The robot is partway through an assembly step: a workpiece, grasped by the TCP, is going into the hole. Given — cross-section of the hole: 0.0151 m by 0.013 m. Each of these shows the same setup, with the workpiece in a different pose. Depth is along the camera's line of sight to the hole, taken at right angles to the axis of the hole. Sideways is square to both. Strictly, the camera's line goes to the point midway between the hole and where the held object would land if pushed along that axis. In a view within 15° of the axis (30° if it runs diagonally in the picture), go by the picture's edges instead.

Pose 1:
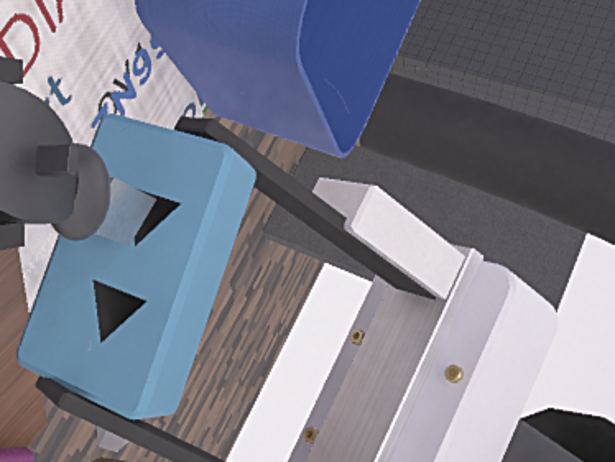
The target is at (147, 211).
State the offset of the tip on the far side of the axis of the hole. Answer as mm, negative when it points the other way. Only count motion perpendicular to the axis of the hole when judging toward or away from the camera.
0.5

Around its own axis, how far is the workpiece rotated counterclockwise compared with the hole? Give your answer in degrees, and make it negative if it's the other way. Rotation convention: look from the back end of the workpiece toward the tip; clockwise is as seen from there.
18

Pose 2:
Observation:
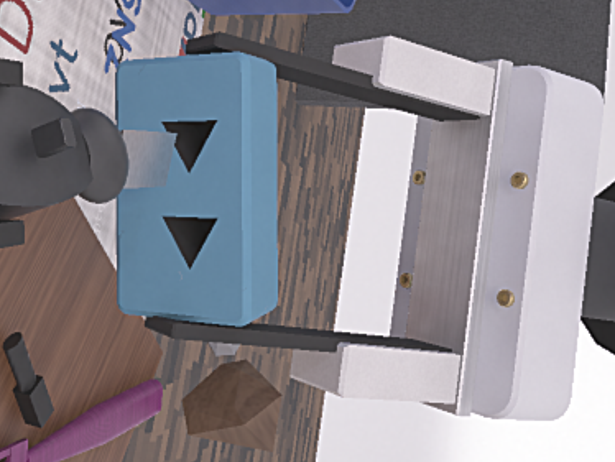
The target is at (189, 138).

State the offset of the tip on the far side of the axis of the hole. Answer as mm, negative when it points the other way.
-0.5

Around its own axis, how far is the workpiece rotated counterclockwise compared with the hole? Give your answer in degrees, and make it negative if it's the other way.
17

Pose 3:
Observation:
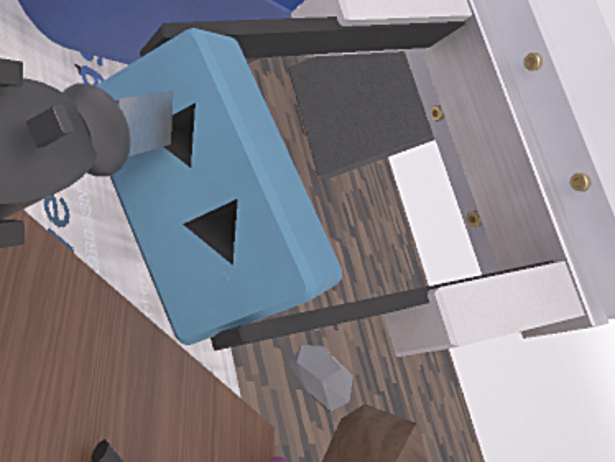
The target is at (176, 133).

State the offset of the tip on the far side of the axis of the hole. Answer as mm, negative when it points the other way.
1.9

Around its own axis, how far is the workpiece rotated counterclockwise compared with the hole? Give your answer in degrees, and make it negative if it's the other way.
-2

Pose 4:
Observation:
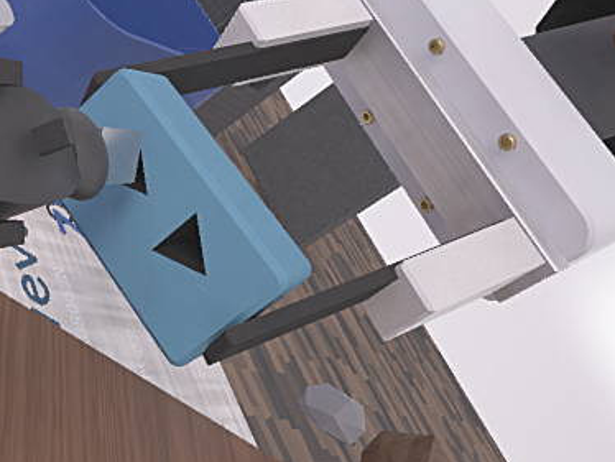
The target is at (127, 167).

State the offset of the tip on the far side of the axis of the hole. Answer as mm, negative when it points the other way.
-3.9

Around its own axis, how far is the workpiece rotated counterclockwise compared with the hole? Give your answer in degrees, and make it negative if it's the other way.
-21

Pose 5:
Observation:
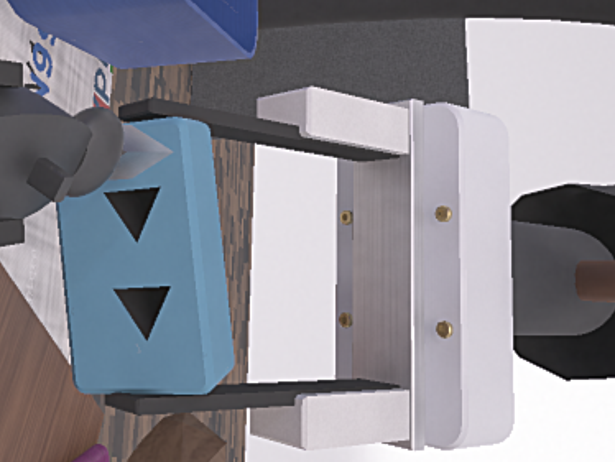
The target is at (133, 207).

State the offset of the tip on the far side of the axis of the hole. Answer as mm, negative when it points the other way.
-7.6

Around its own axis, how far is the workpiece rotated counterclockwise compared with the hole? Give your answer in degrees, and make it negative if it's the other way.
-36

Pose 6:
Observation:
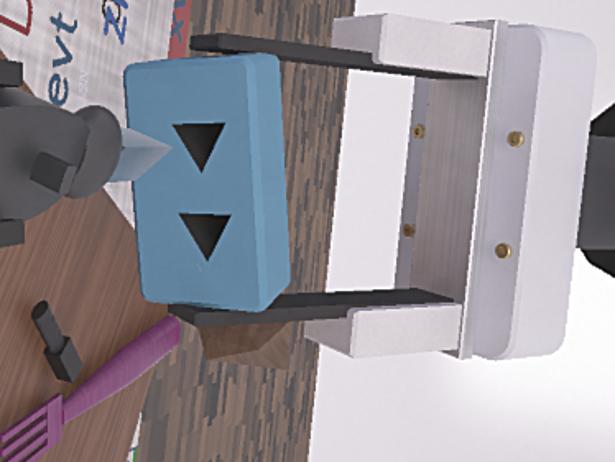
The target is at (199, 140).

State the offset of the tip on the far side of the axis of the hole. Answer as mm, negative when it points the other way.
1.3

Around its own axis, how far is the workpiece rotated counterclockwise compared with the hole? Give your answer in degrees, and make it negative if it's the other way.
-22

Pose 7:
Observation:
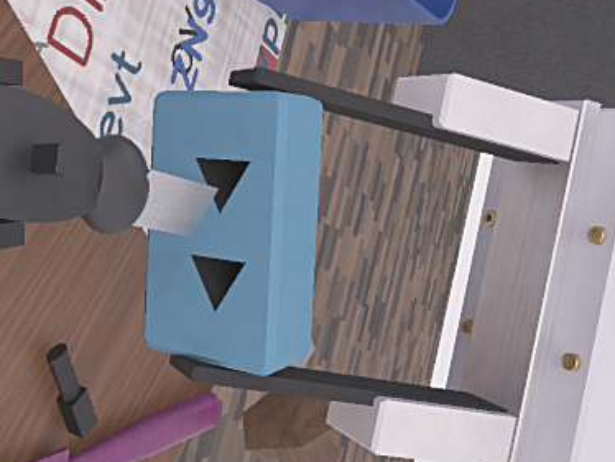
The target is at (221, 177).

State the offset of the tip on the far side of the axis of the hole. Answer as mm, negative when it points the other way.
-2.9

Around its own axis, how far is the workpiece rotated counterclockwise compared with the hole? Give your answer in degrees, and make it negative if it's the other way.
3

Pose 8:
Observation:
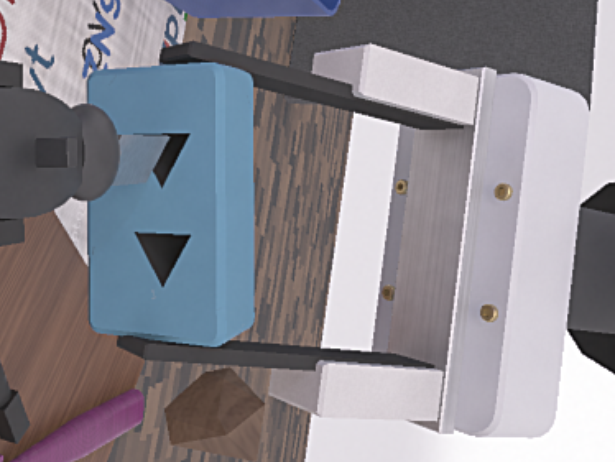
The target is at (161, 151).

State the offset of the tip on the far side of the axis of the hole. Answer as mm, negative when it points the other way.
0.0

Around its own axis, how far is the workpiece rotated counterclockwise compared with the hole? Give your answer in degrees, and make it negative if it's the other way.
0
